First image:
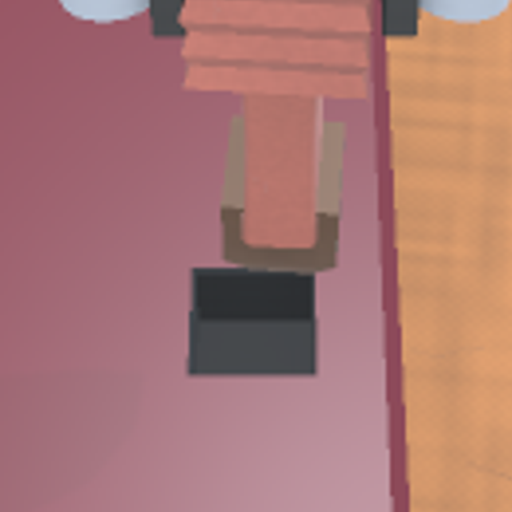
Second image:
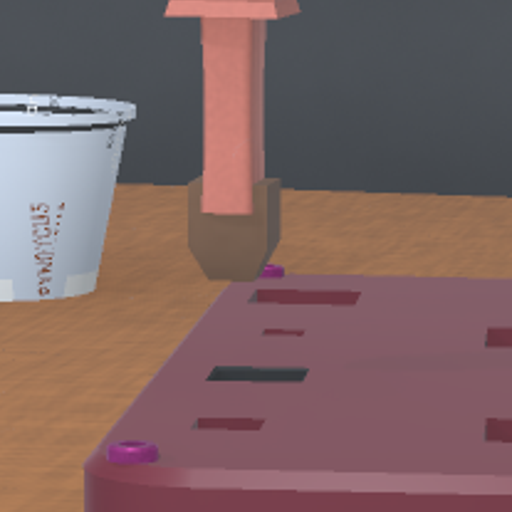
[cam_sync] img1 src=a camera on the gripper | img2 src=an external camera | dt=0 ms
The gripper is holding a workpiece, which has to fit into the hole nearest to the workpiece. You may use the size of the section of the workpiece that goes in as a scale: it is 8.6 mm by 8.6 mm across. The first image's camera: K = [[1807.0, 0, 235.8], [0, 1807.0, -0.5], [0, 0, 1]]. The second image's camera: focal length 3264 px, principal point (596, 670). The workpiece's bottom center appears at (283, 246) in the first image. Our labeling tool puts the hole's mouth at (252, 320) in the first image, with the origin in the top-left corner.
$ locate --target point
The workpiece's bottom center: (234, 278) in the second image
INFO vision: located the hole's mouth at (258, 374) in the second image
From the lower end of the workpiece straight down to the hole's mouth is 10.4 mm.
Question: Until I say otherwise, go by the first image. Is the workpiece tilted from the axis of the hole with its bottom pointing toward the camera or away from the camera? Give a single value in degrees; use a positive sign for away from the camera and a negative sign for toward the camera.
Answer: 0
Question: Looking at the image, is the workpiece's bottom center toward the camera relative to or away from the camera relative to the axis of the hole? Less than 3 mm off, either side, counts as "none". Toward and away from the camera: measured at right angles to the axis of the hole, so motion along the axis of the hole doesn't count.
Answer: none
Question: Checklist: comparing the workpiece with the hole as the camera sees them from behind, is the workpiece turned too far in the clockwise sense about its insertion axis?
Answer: Yes
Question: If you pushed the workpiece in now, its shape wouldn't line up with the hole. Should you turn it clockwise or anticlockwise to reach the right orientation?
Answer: Turn it anticlockwise.
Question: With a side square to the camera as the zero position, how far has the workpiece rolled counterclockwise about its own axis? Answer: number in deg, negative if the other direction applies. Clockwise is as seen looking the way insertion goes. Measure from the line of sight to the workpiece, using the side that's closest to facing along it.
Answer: -4
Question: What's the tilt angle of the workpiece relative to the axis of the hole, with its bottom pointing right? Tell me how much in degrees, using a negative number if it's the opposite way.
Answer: 0
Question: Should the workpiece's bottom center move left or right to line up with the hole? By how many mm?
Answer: Left, 3 mm
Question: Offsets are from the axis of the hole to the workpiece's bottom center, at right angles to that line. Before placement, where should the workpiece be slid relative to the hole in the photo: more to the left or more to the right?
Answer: It should be slid more to the left.
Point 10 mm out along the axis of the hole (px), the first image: (251, 251)
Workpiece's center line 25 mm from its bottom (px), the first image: (284, 34)
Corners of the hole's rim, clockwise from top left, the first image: (195, 271), (311, 271), (312, 372), (191, 372)
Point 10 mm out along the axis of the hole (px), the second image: (258, 282)
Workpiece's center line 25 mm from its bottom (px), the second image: (234, 44)
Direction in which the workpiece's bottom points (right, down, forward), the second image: [-0.02, 0.97, 0.24]
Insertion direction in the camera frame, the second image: [-0.02, 0.97, 0.24]
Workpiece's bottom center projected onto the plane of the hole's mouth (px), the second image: (234, 373)
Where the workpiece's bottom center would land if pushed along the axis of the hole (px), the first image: (283, 319)
